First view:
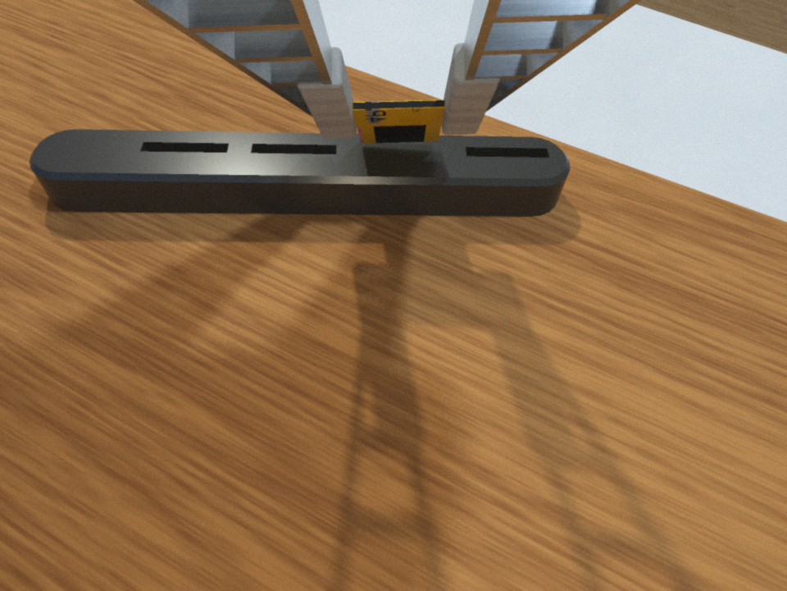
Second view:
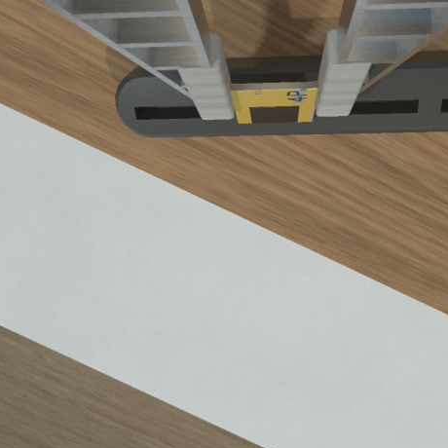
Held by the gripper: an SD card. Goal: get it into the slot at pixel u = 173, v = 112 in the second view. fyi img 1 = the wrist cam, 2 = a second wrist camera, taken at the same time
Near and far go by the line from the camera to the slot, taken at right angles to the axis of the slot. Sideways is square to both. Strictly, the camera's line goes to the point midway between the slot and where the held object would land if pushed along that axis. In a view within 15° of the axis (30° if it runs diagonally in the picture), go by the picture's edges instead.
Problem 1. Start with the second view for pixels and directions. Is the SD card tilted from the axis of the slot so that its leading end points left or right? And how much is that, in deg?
Right, 12 degrees
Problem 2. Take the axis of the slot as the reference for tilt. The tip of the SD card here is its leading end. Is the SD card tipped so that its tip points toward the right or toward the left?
Its tip points toward the right.
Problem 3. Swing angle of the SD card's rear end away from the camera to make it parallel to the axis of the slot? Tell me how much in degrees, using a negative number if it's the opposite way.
33
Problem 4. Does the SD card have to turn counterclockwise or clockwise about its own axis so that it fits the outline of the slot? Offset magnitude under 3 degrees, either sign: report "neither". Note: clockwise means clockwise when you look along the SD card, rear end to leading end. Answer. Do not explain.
neither
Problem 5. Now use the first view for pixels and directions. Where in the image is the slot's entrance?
x=507, y=152
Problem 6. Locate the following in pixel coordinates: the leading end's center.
x=399, y=139
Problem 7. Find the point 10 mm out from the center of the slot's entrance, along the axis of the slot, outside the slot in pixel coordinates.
x=514, y=126
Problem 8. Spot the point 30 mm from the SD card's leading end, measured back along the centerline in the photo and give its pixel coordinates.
x=398, y=107
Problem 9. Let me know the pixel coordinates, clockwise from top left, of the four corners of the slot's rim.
x=465, y=146, x=547, y=148, x=549, y=157, x=466, y=156
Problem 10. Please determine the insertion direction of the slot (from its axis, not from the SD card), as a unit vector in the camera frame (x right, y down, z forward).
[-0.04, 0.58, 0.81]
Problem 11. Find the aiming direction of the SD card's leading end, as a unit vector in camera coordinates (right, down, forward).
[0.03, 0.02, 1.00]
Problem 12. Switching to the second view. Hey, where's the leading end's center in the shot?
x=275, y=119
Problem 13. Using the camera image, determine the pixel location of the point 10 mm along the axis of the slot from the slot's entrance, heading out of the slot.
x=166, y=122
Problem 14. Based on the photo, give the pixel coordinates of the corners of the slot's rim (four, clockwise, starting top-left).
x=134, y=107, x=211, y=104, x=212, y=118, x=136, y=119
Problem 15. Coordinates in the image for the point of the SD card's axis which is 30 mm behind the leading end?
x=274, y=88
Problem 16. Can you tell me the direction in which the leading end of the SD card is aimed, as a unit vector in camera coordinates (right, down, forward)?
[0.03, 0.02, 1.00]
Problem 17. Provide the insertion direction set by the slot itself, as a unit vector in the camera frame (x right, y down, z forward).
[0.08, -0.55, 0.83]
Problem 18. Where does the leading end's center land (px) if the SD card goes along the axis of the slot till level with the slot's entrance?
x=275, y=117
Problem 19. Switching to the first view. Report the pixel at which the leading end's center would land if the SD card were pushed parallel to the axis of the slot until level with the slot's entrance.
x=398, y=145
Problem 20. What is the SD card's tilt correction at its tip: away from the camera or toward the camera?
The tip needs 35° toward the camera.
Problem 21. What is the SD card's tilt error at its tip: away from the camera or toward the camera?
The tip is off by 35° away from the camera.
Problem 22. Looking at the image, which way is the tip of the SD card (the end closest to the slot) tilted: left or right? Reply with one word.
left
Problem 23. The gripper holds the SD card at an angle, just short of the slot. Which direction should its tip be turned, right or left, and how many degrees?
Right, 2 degrees
